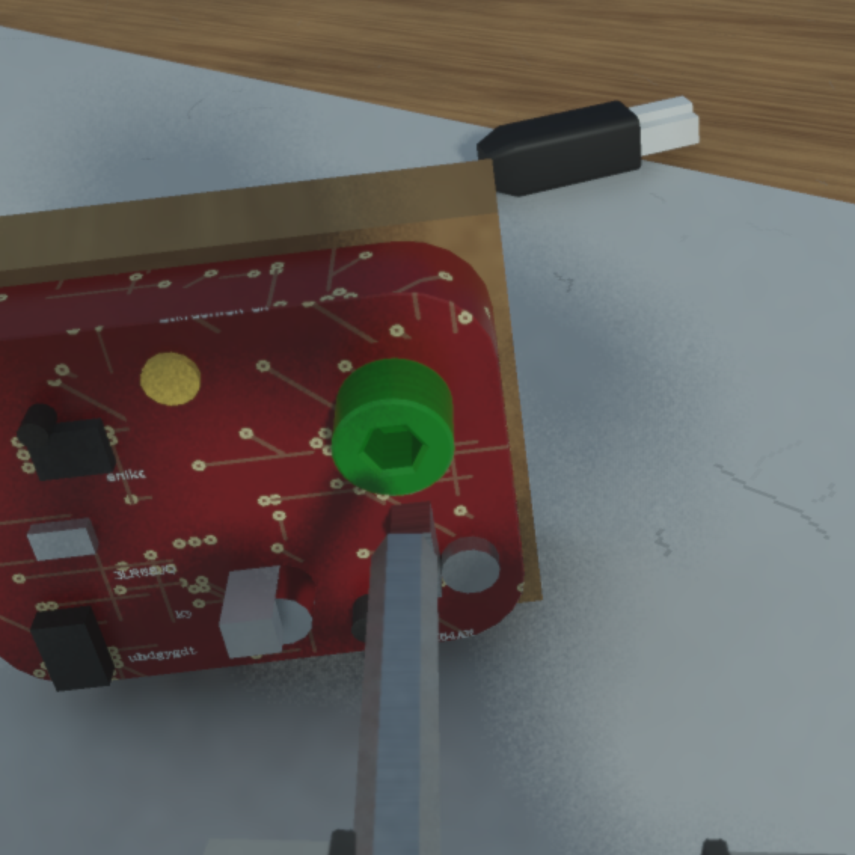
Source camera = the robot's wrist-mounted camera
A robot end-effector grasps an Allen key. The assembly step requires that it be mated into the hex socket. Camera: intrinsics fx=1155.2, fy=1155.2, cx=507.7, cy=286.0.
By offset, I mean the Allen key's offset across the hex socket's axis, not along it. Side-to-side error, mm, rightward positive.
1 mm
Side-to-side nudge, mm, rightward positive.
-1 mm
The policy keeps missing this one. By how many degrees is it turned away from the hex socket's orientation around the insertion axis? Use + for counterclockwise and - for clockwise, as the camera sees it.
-9°
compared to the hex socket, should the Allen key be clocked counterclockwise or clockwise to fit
counterclockwise
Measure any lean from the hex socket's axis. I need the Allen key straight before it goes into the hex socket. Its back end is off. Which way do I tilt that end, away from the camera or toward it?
Away from the camera.
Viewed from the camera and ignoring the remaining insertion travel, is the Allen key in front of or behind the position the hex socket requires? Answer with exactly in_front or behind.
in_front
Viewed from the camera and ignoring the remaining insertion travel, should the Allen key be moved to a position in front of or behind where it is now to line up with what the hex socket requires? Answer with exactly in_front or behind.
behind
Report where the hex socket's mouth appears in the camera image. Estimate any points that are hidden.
[393, 451]
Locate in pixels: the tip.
[404, 553]
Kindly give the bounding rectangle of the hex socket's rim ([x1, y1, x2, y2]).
[364, 429, 421, 472]
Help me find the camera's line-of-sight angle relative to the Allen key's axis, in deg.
39
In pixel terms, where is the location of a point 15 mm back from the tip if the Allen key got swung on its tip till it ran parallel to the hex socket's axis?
[401, 696]
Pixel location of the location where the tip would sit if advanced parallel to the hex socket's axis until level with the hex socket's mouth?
[407, 407]
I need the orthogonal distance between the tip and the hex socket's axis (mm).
6
